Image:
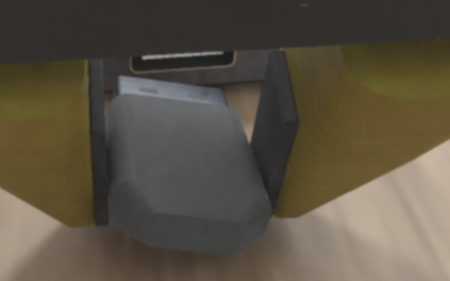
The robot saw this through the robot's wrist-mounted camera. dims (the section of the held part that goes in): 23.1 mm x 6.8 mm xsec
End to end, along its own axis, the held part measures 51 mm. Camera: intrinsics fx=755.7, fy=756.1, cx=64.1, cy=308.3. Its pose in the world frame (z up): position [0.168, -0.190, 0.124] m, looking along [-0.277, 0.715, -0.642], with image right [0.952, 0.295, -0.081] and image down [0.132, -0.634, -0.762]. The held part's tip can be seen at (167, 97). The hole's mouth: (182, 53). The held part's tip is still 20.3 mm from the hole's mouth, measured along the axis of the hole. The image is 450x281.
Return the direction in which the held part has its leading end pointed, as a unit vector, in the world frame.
[-0.28, 0.96, 0.00]
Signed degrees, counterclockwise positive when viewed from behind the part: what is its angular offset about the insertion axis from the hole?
-12
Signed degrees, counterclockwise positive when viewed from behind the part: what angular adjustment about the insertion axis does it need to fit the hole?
+12
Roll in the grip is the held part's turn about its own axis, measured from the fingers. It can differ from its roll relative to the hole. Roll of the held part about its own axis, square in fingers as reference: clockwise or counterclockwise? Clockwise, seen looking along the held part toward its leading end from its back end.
Clockwise
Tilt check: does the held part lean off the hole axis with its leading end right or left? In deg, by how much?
0°
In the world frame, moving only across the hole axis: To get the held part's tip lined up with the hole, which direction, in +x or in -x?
+x
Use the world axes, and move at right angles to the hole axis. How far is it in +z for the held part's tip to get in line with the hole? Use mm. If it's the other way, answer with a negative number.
1
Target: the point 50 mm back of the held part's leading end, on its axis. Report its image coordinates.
(193, 231)
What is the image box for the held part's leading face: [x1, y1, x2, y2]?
[110, 74, 225, 119]
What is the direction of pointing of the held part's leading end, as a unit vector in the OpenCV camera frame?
[0.02, -0.65, 0.76]
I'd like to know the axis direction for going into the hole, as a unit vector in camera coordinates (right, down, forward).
[0.02, -0.65, 0.76]
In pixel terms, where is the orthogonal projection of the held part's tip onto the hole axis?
(192, 90)
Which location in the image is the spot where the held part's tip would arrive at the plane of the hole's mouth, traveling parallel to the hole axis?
(160, 59)
